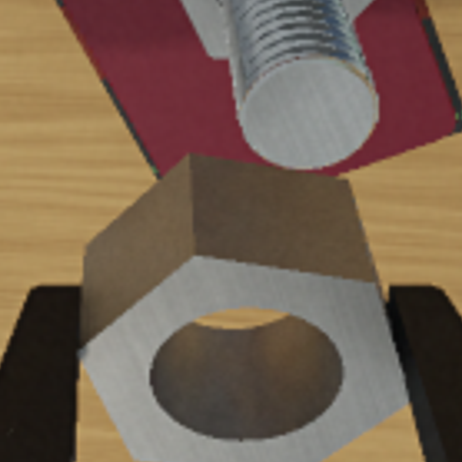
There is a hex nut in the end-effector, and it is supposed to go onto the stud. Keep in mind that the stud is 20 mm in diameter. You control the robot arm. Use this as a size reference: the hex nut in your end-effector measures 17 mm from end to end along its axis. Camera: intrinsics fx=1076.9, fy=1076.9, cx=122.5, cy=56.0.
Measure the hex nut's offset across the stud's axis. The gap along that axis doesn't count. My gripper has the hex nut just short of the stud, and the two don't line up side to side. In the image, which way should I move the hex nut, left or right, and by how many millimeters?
Right, 13.0 mm

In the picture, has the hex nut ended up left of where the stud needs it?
Yes

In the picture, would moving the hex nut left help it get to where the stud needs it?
No
